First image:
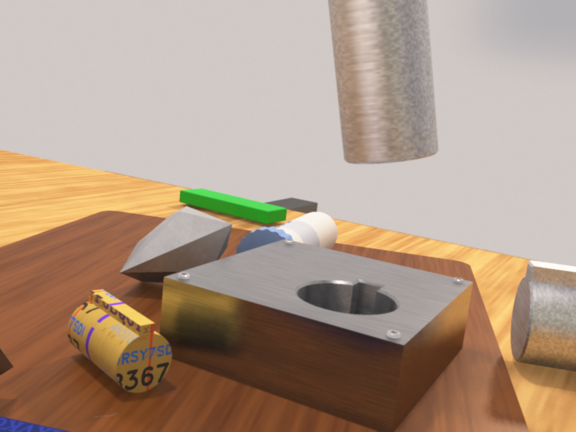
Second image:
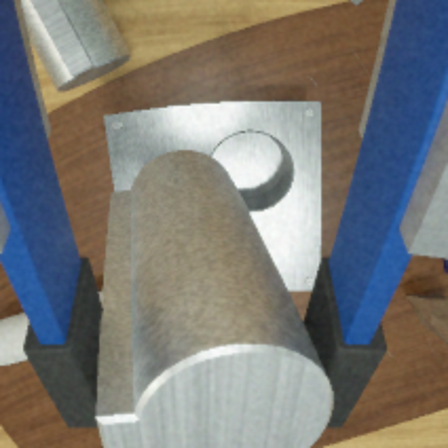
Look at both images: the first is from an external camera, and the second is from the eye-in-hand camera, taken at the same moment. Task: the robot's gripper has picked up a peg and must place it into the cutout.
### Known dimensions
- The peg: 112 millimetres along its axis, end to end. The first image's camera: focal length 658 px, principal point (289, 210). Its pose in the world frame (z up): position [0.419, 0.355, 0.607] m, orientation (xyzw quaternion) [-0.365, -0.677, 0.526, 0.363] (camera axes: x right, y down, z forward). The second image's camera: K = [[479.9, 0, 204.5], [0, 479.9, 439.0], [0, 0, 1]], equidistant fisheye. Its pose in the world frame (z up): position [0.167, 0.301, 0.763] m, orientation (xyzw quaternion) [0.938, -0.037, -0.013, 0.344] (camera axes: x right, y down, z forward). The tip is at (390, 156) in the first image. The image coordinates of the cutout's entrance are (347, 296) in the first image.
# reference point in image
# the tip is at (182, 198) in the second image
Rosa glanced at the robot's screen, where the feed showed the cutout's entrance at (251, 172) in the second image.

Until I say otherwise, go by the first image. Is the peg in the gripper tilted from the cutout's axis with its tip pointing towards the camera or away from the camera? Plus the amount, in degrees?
away, 2°
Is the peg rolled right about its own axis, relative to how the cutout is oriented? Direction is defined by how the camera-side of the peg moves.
no
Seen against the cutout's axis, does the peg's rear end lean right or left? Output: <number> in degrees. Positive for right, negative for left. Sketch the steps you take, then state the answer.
Tip at (390, 156)
50 mm back along its center line: (380, 33)
If it were straight, that would be at (407, 33)
The difference has a component of 27.3 px left
At about 2.5 px/mm, that's 27.3 / 2.5 = 10.9 mm
Its rear end leans asin(10.9 / 50) = 13° that way, so its tip points right
=> -13
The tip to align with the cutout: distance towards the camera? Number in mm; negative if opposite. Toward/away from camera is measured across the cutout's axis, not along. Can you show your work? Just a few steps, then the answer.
Tip at (390, 156), cutout at (347, 296)
Gap along the axis ≈ 53.9 mm
Pushed straight in, it lands at (374, 280)
Its miss has a component of 19.4 px away from the camera
Scale that way ≈ 0.69 px/mm
Offset = 19.4 / 0.69 = 28.1 mm
=> 28.1
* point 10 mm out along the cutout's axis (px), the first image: (350, 271)
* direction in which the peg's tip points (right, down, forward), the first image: [0.12, 0.97, 0.19]
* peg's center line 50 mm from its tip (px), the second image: (198, 262)
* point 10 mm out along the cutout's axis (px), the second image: (253, 175)
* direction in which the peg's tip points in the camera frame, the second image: [-0.13, -0.77, 0.63]
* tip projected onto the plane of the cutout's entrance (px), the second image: (187, 176)
